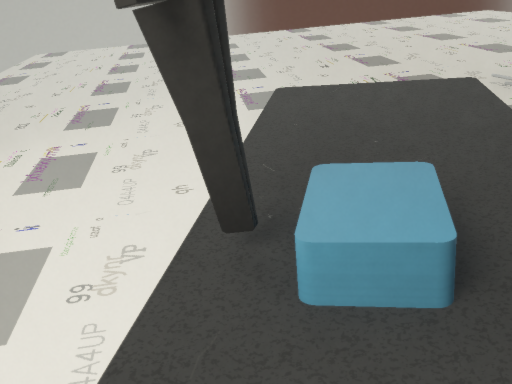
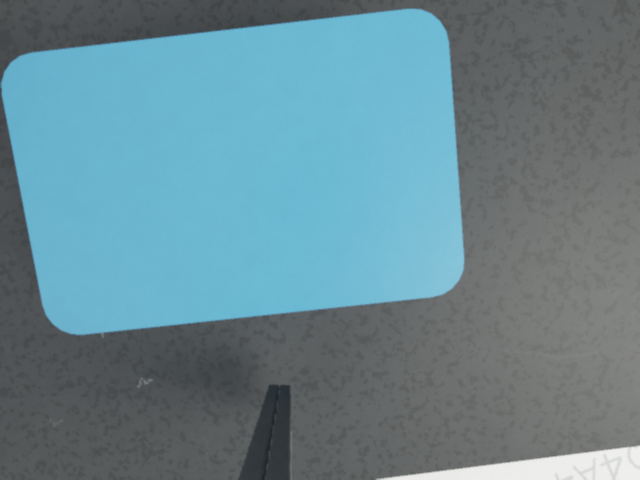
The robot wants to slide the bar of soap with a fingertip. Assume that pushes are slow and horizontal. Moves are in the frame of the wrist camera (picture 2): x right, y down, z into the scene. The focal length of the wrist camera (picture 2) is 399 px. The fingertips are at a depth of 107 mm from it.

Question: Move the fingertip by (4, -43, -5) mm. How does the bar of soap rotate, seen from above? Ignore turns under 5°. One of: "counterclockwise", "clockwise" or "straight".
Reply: counterclockwise

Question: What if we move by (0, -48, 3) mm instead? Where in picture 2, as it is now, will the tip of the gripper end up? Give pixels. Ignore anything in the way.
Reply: (281, 227)
